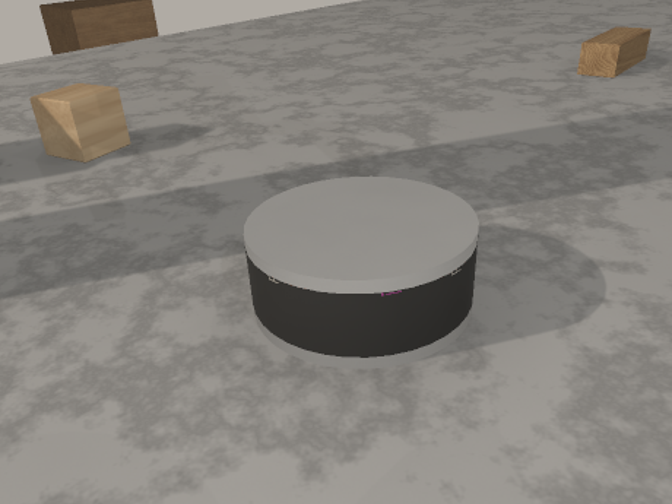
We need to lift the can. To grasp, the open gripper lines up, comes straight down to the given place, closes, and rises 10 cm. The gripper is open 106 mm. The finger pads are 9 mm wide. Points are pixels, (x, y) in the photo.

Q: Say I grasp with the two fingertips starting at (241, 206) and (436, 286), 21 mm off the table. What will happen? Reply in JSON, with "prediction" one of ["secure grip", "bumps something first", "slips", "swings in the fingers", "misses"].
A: {"prediction": "bumps something first"}
